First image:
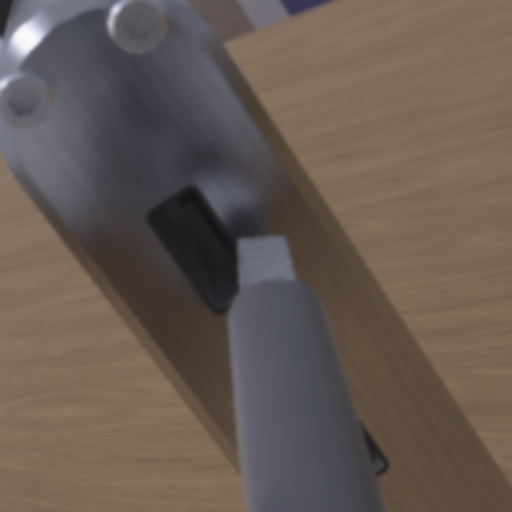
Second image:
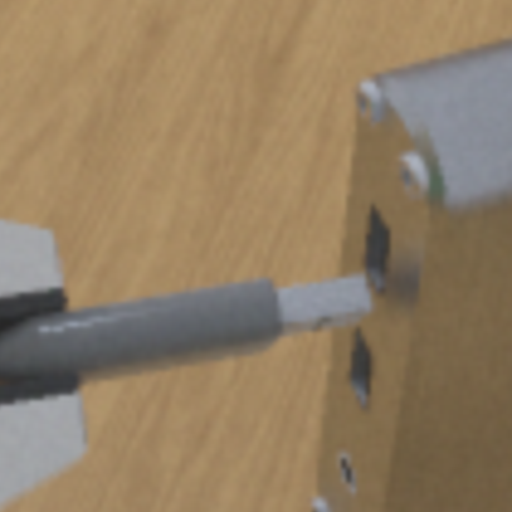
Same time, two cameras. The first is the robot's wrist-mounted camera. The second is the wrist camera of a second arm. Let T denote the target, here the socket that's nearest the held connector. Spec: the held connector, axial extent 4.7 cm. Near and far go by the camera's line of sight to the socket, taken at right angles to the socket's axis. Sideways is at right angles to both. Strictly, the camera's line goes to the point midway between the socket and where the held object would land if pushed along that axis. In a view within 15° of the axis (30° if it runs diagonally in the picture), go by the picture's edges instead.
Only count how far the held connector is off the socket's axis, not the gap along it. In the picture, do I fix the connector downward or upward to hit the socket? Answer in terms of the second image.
Fix it upward in the picture.

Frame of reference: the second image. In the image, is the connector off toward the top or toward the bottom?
Bottom

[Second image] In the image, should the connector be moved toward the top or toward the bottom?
Top

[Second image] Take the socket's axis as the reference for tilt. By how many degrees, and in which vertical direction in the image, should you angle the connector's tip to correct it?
7° up

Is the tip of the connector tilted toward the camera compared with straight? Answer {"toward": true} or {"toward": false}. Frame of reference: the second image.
{"toward": true}

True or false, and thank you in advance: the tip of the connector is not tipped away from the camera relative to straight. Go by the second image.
True

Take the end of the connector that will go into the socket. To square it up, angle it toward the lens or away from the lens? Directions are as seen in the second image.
Away from the lens

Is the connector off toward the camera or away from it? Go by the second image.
away
